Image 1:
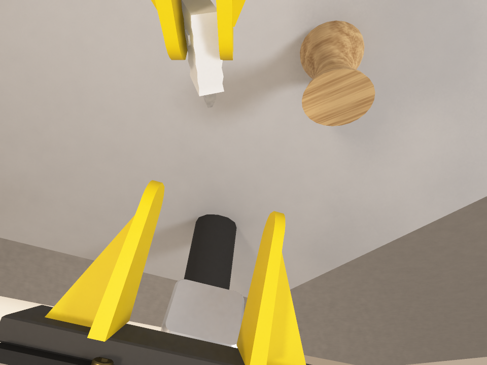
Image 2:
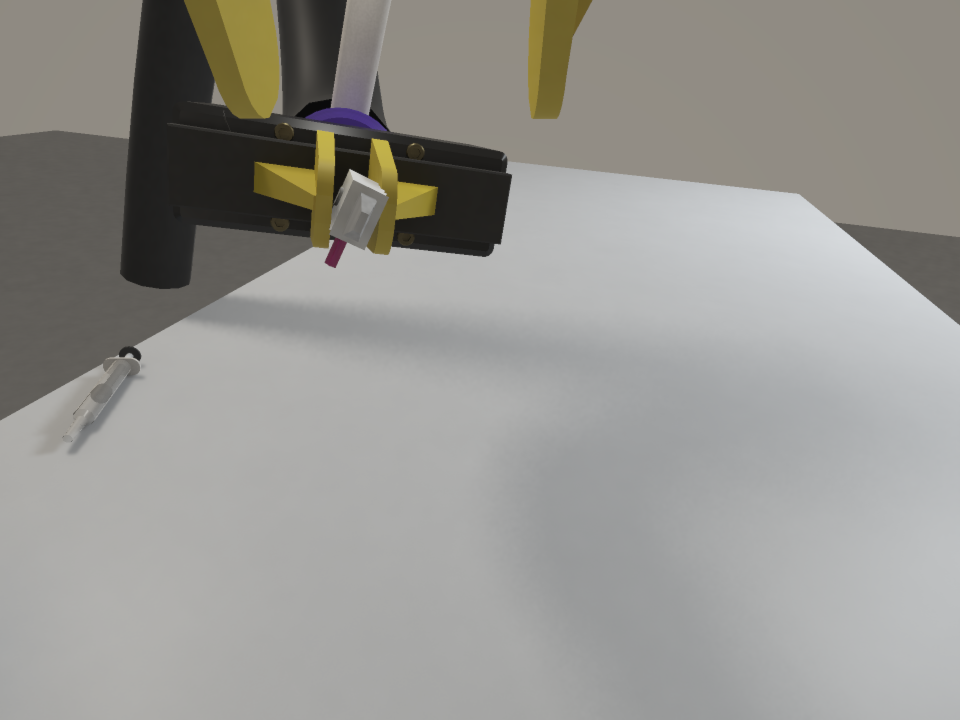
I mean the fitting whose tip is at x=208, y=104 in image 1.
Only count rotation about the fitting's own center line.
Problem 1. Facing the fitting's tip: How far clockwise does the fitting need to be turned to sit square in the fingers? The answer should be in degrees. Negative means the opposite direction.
-19
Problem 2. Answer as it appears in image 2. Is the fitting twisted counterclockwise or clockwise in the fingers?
Clockwise
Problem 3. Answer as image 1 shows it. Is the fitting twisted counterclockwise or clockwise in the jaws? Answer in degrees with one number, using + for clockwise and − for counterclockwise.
-19
